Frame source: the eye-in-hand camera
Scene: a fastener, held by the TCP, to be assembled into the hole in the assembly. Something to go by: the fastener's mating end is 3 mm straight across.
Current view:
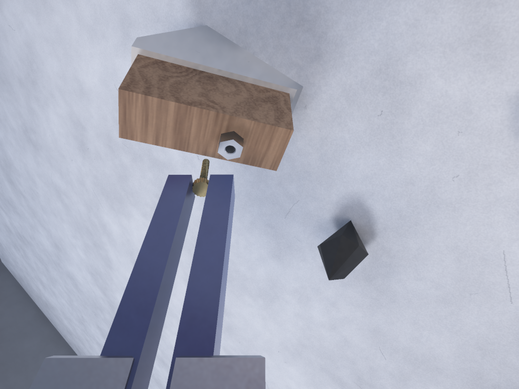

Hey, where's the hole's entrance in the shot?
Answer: (230, 149)
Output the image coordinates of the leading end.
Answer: (206, 161)
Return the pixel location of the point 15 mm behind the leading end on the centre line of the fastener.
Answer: (202, 182)
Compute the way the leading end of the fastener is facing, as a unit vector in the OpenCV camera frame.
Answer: [-0.03, -0.62, 0.79]
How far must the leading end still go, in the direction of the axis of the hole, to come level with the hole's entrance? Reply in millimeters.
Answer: 2.9 mm
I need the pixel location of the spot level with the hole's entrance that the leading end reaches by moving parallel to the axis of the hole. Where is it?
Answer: (206, 157)
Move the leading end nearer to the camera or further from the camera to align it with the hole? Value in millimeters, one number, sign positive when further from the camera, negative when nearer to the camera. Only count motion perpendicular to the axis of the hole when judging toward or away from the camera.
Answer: -5.7
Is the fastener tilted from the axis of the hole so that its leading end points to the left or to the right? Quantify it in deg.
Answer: Left, 1°
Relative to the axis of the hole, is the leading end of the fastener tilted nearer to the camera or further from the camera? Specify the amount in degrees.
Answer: Further, 8°
